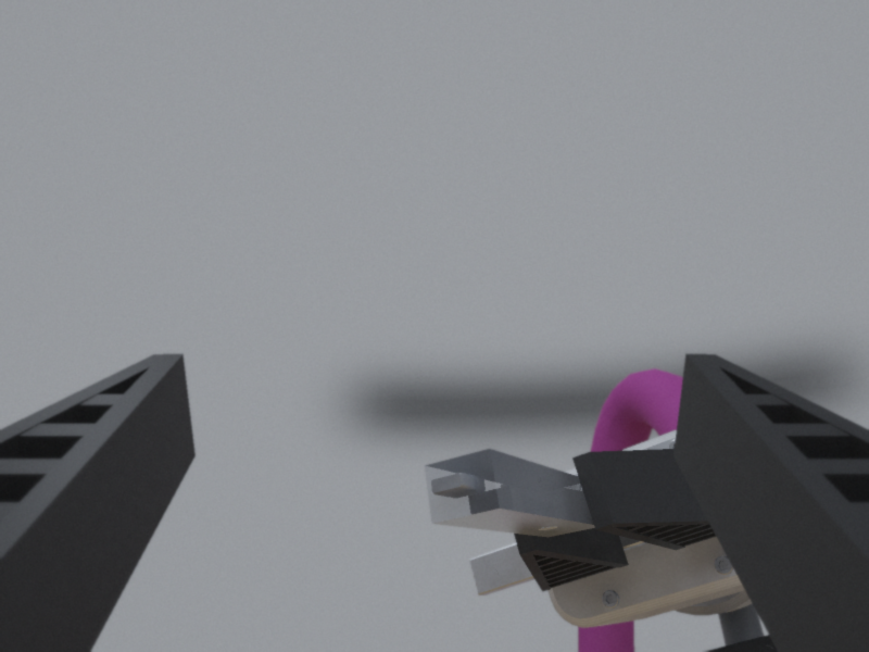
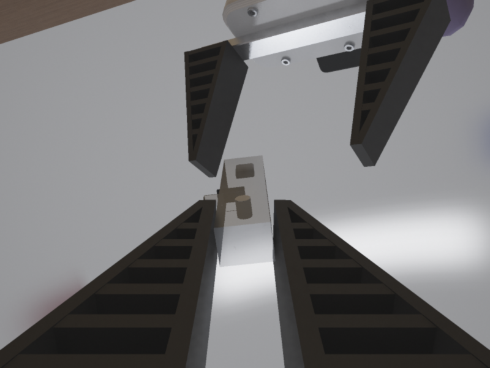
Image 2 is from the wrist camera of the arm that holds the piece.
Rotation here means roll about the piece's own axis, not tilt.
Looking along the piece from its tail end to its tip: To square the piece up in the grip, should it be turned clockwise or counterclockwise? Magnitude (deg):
Clockwise, 7°
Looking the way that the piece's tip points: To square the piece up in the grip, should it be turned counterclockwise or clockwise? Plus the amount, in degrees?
Clockwise, 7°
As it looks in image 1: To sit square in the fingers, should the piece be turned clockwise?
No
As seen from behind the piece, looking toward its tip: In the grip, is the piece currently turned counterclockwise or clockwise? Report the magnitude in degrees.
Counterclockwise, 7°
